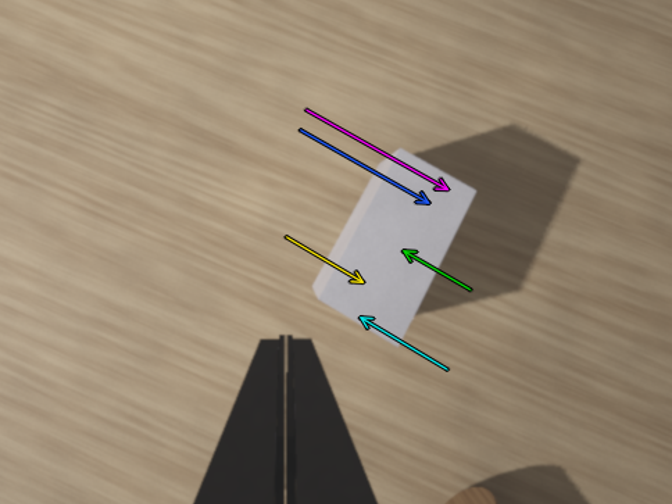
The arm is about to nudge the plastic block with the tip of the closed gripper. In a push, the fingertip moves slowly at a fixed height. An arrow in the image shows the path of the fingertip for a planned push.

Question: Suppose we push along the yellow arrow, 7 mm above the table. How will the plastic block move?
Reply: It slides, and turns counterclockwise by about 45° (seen from above).

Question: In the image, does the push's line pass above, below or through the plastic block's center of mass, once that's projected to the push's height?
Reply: Below it

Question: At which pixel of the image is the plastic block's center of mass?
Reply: [387, 242]

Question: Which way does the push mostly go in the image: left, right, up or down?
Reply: right
